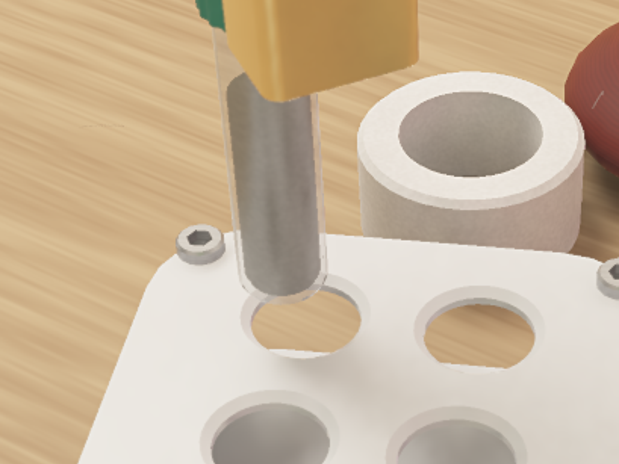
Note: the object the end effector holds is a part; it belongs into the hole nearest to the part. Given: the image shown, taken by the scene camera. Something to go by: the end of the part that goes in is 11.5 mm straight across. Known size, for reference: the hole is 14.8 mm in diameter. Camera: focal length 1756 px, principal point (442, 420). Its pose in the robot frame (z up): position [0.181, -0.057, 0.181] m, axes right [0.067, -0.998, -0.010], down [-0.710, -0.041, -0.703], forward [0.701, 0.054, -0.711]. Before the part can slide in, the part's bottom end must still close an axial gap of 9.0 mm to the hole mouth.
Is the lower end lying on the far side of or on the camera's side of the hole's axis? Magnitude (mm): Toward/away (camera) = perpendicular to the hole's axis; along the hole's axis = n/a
camera's side, 2.8 mm

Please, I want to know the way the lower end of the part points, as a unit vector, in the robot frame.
[0.01, 0.01, -1.00]

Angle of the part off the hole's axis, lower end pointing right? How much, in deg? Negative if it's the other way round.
-1

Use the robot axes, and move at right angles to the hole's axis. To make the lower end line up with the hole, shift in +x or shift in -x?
+x

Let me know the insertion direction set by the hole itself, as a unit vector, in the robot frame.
[0.00, 0.00, -1.00]

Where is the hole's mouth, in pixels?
(305, 313)

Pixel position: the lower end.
(283, 277)

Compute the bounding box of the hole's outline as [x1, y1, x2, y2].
[250, 277, 361, 351]

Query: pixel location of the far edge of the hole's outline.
(302, 277)

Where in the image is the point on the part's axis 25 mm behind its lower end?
(270, 118)

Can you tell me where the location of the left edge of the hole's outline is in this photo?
(249, 318)

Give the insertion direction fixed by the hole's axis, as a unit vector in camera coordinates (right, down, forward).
[0.01, 0.70, 0.71]

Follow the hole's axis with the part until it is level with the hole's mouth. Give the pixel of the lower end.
(288, 329)

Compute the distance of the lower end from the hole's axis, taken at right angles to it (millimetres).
3.7 mm
